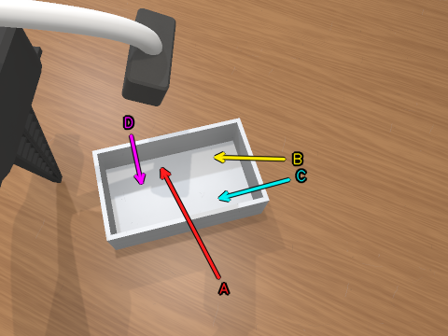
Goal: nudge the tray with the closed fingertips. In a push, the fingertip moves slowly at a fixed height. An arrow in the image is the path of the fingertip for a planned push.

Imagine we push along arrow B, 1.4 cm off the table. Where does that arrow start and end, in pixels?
From (284, 159) to (215, 157)

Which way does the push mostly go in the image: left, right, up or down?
left

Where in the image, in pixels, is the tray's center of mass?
(178, 185)

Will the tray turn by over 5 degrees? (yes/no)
yes
